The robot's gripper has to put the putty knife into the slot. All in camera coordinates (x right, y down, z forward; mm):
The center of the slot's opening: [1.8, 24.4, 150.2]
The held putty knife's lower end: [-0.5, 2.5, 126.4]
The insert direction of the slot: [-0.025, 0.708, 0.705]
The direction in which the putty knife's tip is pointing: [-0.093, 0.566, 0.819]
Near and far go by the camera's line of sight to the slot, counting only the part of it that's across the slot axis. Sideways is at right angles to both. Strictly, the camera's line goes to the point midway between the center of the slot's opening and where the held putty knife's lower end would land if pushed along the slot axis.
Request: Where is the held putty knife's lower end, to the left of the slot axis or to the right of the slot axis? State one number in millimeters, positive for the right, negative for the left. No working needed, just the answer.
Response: -3

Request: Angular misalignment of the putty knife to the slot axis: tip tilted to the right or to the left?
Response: Left

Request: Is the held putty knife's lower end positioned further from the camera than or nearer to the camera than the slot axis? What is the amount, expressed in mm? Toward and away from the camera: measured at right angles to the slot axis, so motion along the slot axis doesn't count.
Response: Nearer, 1 mm

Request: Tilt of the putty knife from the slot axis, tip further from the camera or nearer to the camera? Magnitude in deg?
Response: Further, 10°
